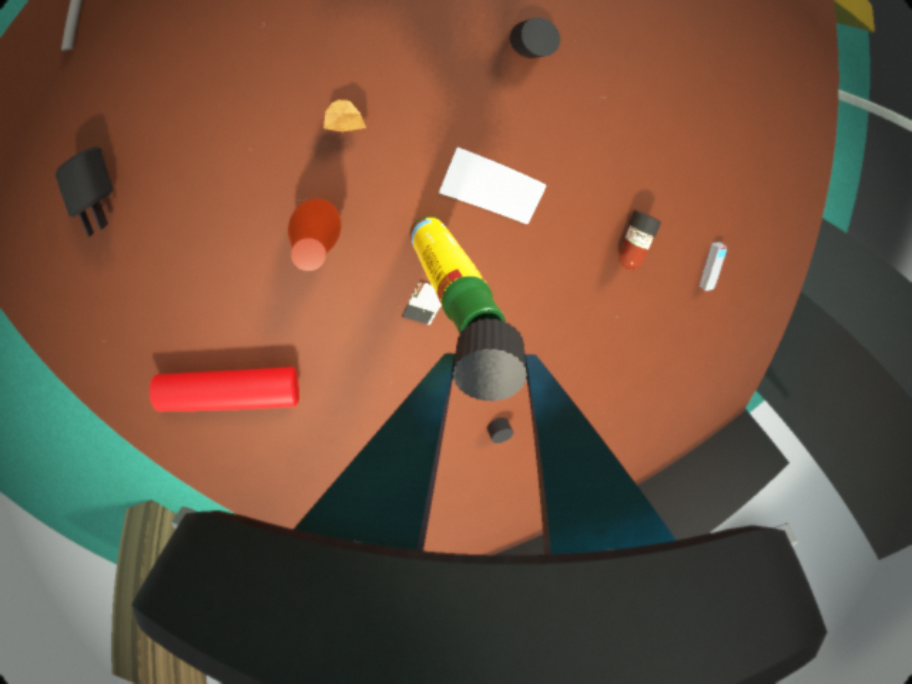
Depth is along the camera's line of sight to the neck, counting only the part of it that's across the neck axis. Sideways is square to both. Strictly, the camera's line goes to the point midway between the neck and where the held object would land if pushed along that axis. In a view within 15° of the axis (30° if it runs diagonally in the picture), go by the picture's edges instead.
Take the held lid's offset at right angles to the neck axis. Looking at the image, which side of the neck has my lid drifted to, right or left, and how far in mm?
Left, 1.2 mm
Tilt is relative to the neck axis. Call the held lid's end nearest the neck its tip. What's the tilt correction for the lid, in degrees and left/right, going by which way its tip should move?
19° left
